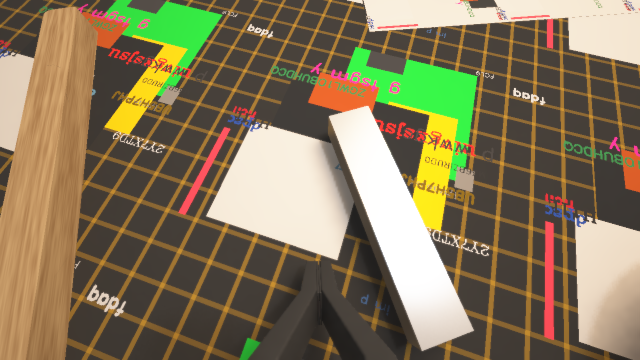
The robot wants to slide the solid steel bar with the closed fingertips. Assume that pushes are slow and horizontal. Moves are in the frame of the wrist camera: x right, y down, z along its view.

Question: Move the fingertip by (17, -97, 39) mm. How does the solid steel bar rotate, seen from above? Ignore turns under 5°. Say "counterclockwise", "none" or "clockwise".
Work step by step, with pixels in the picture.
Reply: The push goes from (318, 275) to (344, 109).
In the picture, it goes mostly up.
The center of mass is at (386, 212).
The push's line passes left of the center of mass.
Pushing up, left of the center of mass, turns it clockwise.
Answer: clockwise
